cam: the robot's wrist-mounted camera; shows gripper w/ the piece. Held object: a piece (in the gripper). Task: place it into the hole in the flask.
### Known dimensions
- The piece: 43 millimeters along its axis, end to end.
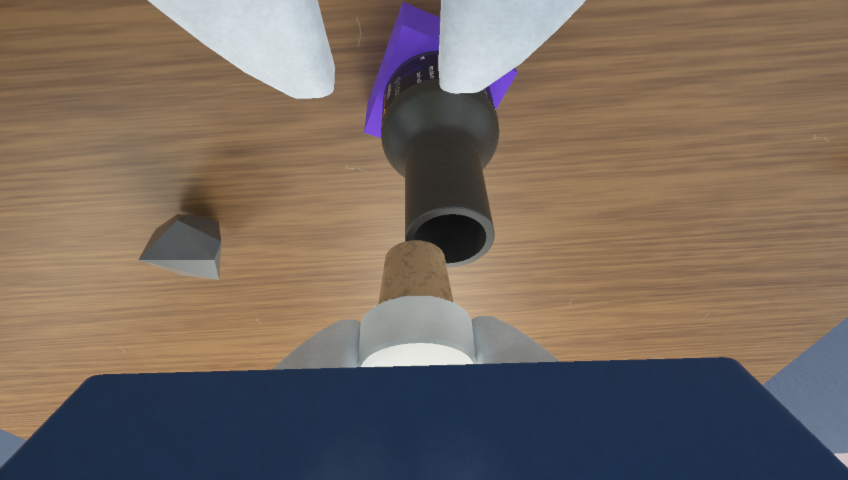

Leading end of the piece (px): [415, 260]
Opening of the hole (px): [449, 240]
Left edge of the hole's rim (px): [413, 242]
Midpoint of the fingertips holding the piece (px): [416, 329]
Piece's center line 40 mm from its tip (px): [417, 363]
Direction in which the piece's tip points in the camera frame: [-0.03, -0.74, 0.67]
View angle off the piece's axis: 50 degrees
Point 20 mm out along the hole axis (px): [454, 286]
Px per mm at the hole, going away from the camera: 1.9
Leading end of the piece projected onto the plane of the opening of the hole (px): [414, 256]
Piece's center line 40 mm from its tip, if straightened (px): [417, 363]
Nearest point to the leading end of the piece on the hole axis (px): [450, 244]
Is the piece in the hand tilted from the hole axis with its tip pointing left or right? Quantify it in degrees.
0 degrees
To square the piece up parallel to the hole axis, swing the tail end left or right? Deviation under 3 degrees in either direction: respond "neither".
neither
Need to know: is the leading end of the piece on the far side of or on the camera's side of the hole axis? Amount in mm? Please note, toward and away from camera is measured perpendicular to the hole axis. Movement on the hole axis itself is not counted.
Far side, 7.6 mm
